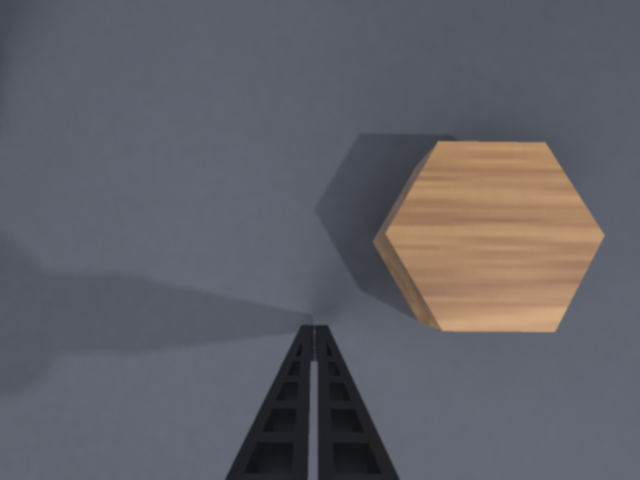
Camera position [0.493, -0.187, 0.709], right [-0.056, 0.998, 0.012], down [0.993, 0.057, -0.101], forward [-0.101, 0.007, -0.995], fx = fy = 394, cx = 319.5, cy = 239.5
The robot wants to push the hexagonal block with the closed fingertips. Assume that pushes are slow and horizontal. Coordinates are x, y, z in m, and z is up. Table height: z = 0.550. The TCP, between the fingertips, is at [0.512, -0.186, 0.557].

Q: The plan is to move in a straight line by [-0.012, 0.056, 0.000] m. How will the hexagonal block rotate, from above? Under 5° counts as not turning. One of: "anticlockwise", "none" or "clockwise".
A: anticlockwise

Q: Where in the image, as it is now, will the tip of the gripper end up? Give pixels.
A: [460, 308]

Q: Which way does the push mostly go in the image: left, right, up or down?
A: right
